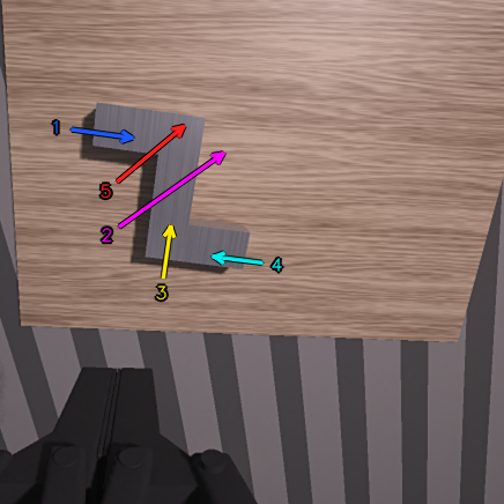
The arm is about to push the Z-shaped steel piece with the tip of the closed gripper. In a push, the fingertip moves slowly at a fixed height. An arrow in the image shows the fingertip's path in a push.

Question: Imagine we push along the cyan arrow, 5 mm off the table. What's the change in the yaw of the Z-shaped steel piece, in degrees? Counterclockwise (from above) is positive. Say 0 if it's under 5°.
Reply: -14
